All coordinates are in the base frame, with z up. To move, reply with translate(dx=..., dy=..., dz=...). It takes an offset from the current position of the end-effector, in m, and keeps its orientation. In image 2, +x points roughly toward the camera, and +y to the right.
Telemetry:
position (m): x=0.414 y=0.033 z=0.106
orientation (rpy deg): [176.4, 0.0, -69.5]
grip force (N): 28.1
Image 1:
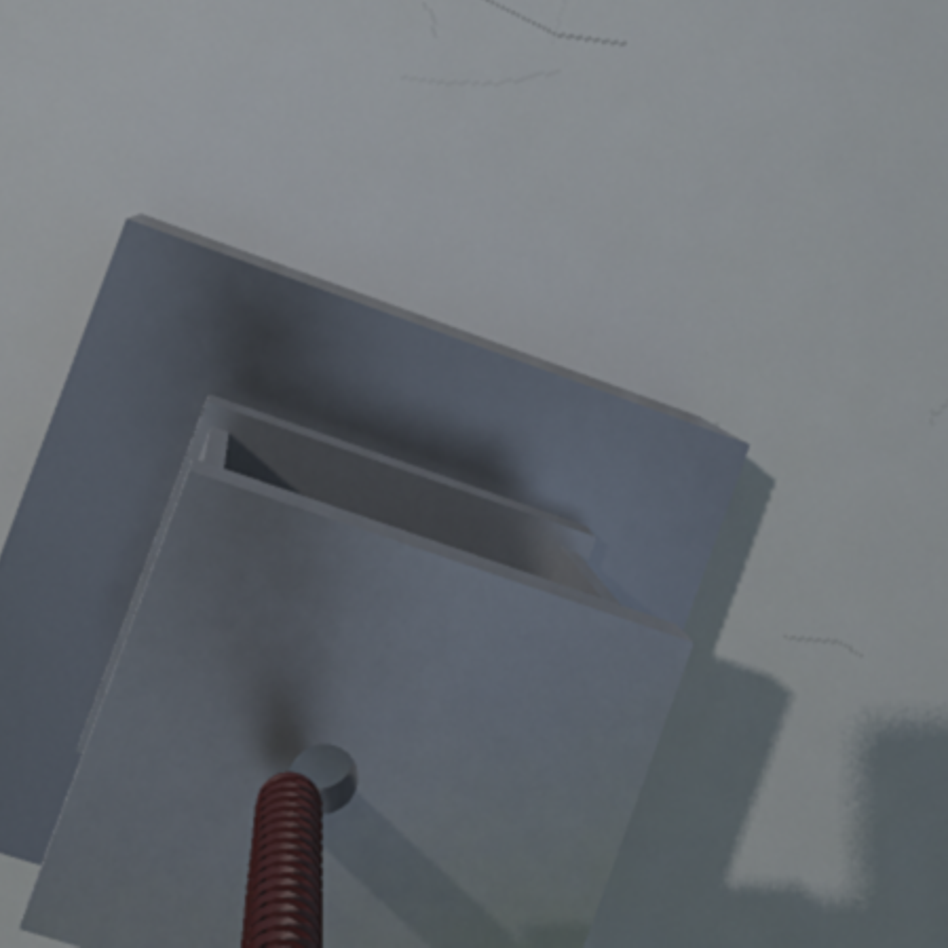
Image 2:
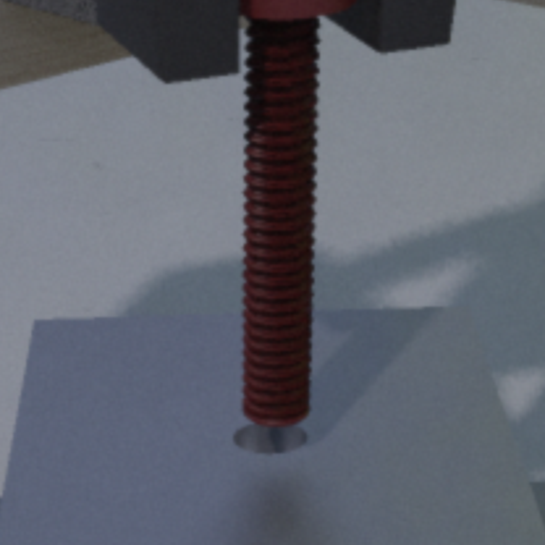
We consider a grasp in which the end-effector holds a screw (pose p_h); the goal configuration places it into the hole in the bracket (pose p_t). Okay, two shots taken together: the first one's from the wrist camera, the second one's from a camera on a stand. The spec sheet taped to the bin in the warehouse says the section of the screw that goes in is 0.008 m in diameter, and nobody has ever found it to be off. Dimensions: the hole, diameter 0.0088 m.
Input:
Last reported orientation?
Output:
[176.4, 0.0, -69.5]
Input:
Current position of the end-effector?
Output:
x=0.414 y=0.033 z=0.106
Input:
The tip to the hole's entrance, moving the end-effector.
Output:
translate(dx=-0.004, dy=-0.001, dz=-0.005)
